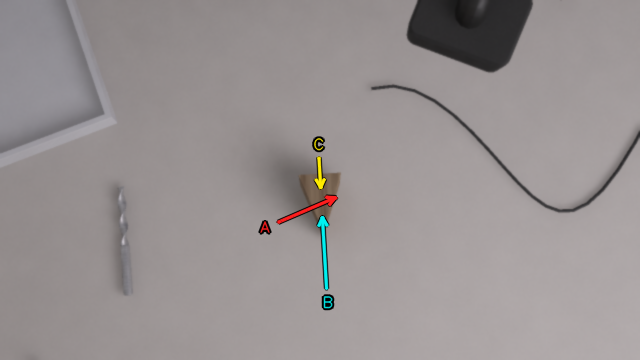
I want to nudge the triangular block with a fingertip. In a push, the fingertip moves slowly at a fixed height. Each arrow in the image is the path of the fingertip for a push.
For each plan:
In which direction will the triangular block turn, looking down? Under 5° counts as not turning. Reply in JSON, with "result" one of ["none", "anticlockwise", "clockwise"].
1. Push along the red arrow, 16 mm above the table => {"result": "anticlockwise"}
